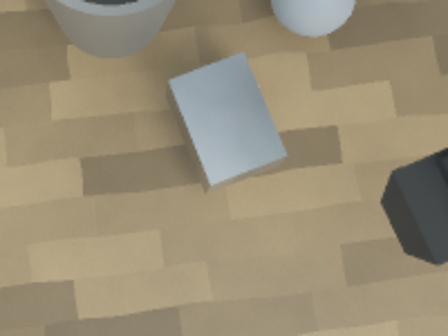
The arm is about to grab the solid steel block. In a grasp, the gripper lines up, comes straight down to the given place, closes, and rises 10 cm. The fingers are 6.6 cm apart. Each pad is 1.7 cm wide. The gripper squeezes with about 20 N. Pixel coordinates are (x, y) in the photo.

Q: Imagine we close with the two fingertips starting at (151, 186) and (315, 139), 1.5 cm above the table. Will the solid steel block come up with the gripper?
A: Yes.
